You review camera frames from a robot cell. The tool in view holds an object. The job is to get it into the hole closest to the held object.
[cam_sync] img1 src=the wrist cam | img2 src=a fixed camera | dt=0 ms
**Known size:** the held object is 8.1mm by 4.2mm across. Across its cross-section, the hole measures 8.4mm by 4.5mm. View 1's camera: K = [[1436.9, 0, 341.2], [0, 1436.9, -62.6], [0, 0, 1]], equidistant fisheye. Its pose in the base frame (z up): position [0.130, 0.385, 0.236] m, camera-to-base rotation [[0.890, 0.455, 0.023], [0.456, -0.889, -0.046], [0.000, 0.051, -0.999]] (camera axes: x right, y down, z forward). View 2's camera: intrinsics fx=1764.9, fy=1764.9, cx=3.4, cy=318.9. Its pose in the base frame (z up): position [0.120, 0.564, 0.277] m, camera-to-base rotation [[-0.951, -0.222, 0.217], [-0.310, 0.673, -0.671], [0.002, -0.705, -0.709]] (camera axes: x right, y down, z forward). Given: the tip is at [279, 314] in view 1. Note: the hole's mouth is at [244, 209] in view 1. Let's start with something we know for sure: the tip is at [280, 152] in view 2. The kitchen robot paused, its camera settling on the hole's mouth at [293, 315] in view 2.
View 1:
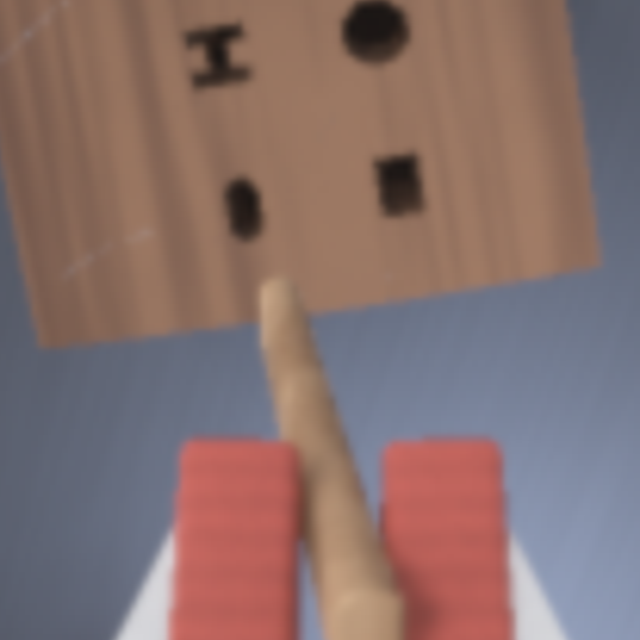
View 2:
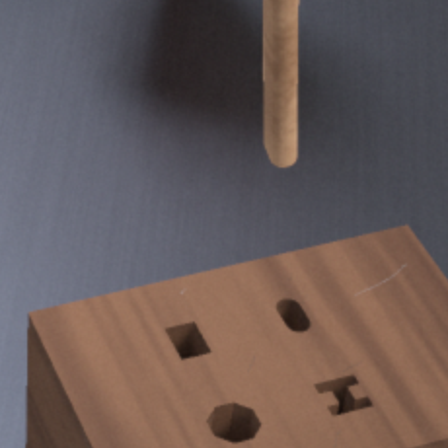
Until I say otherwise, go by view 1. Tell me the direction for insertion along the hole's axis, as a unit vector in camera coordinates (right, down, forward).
[0.00, -0.05, 1.00]
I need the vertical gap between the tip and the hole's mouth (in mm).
35.7 mm
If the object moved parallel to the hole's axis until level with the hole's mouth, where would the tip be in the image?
[291, 227]
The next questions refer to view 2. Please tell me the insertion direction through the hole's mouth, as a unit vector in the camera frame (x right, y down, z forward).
[0.00, 0.71, 0.71]
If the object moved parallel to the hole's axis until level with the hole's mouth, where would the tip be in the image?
[256, 309]
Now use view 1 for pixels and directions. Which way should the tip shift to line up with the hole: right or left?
left
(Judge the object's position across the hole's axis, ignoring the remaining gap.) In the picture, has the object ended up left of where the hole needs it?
No
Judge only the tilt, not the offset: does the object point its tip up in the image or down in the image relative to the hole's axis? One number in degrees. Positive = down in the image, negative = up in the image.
1
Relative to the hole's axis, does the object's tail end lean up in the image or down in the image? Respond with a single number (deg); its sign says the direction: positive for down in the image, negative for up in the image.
-1
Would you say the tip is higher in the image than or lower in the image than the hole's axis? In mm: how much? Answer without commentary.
lower, 2.3 mm
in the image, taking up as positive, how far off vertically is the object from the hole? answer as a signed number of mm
-2.3 mm
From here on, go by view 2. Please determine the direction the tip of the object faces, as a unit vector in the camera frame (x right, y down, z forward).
[0.11, 0.68, 0.73]
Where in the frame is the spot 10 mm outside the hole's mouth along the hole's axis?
[300, 273]
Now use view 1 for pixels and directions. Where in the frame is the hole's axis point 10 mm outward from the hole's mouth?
[238, 229]
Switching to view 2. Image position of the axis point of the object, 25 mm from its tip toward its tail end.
[280, 27]
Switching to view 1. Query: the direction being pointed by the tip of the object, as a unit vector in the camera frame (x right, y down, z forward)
[-0.12, -0.04, 0.99]
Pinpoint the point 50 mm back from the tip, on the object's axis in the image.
[334, 523]
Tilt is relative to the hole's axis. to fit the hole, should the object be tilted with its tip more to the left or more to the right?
right
